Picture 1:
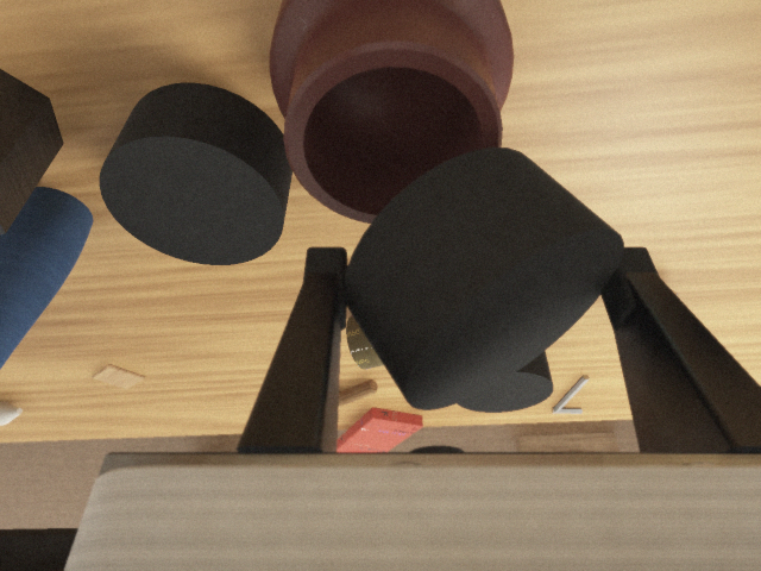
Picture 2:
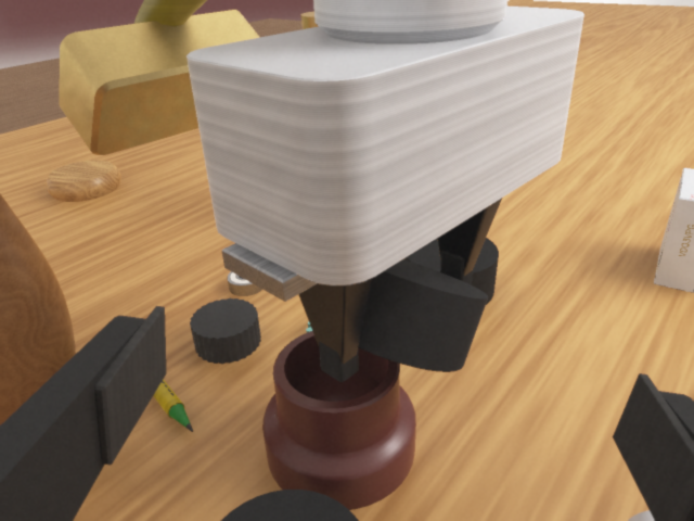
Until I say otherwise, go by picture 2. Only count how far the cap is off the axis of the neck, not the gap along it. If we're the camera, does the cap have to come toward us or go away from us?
away from us
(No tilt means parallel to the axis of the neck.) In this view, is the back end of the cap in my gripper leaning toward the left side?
No
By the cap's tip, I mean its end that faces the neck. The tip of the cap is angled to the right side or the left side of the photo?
It is angled to the left side.
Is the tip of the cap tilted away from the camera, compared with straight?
No
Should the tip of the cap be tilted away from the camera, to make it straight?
Yes
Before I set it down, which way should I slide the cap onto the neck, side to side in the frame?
Left
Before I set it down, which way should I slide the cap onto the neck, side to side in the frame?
Left
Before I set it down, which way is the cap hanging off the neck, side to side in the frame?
Right
